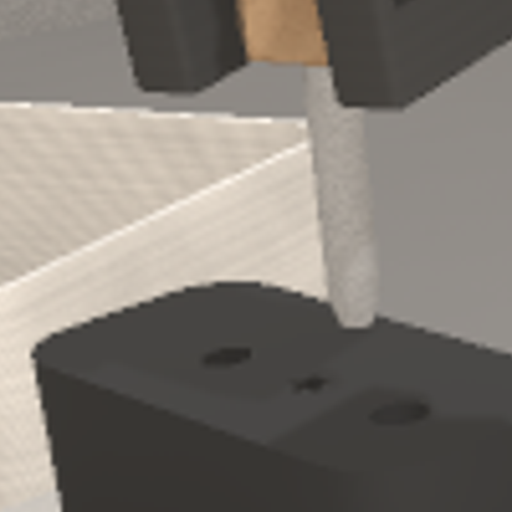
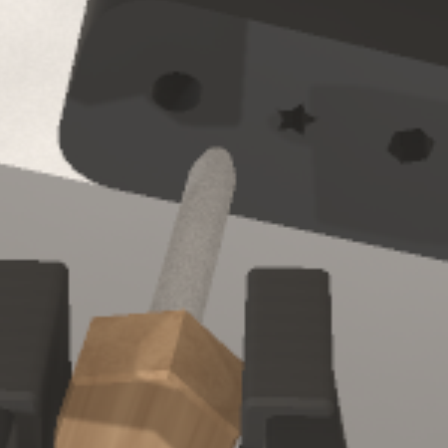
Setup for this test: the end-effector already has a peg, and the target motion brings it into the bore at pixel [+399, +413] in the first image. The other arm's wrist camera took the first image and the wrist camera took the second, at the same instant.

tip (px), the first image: [356, 320]
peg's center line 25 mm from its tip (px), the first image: [333, 104]
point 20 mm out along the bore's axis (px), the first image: [374, 234]
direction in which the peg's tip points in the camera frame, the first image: [0.03, 0.86, 0.52]
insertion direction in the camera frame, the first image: [0.09, 0.92, 0.38]
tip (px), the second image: [217, 158]
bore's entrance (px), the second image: [177, 92]
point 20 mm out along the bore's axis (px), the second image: [163, 214]
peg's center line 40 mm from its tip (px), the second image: [143, 438]
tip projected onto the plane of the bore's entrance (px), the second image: [221, 105]
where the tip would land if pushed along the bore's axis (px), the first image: [368, 400]
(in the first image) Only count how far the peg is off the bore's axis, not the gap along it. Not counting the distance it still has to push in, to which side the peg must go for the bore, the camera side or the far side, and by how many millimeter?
To the camera side, 5.2 mm.
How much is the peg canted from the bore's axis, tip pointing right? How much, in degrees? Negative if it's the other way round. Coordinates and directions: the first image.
-2
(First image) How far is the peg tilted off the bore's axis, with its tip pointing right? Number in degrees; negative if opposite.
-2
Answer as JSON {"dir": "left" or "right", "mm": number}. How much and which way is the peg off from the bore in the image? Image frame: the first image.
{"dir": "left", "mm": 3.1}
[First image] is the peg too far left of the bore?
yes
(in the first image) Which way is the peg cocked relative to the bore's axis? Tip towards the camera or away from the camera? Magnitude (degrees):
away, 9 degrees
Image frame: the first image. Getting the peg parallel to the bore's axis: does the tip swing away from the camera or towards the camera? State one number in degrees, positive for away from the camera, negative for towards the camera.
-9
